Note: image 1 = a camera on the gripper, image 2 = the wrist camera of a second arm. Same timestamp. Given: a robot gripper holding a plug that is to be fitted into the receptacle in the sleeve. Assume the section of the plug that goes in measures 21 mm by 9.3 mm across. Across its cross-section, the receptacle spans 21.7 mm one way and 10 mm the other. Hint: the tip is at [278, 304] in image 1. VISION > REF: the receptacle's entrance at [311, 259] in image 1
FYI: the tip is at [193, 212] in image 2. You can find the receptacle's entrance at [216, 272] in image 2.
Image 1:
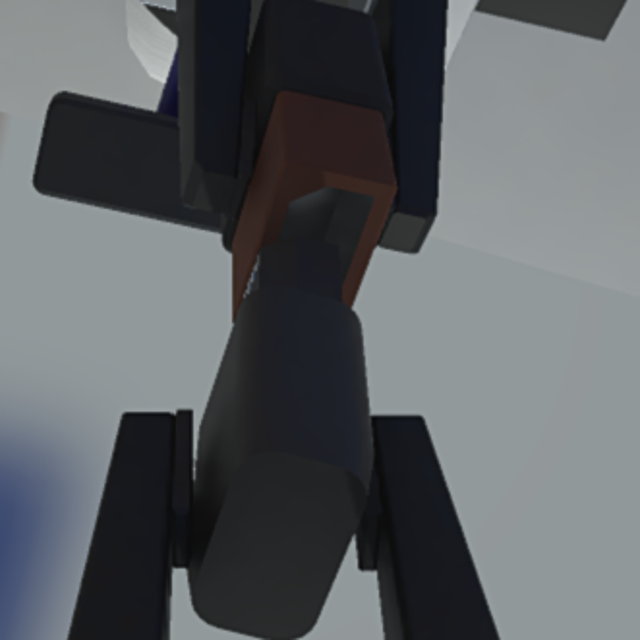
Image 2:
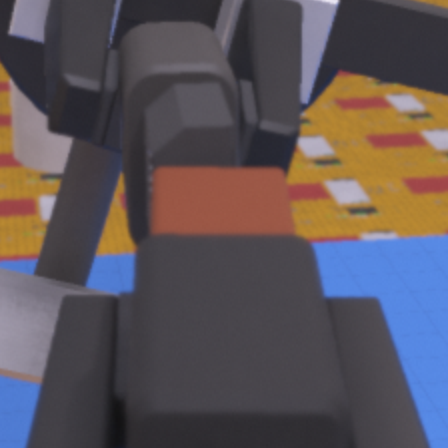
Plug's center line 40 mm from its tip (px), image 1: [277, 501]
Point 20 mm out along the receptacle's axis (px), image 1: [320, 355]
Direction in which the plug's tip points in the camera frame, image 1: [0.07, -0.47, 0.88]
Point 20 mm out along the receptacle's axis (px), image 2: [211, 198]
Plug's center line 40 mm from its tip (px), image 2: [171, 114]
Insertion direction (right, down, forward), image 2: [-0.01, 0.39, -0.92]
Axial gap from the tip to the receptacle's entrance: 0.0023 m
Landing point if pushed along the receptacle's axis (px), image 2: [193, 221]
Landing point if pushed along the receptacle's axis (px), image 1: [278, 294]
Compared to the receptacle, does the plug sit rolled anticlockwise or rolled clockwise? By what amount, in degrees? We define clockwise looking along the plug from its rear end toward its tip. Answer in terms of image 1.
Clockwise, 1 degree
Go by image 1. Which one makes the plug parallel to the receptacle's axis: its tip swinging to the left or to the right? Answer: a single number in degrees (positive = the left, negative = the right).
2
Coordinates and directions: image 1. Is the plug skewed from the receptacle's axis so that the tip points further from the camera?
Yes
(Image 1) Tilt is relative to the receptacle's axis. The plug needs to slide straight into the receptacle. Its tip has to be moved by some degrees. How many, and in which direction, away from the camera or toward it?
6 degrees, toward the camera.
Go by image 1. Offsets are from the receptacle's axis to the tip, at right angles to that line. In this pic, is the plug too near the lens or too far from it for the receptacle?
Too far
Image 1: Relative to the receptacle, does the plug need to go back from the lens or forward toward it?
Forward toward the lens, 5.2 mm.
